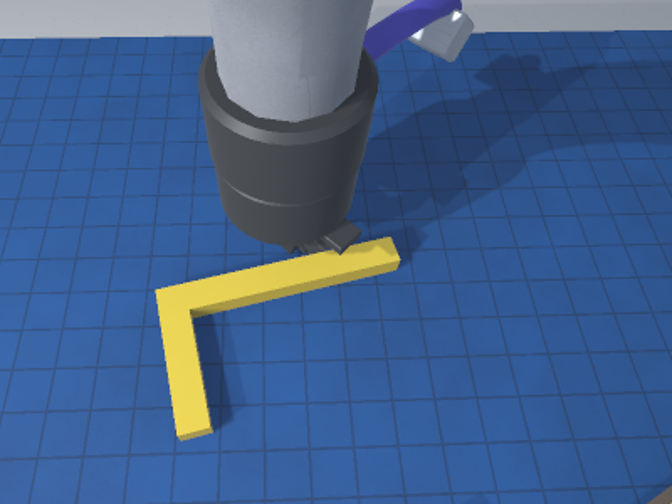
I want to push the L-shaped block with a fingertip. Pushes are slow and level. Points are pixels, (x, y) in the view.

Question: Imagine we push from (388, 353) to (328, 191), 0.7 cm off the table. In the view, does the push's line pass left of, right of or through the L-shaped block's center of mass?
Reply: Right of it

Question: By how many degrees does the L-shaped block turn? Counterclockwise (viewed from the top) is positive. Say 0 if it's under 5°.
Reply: 39
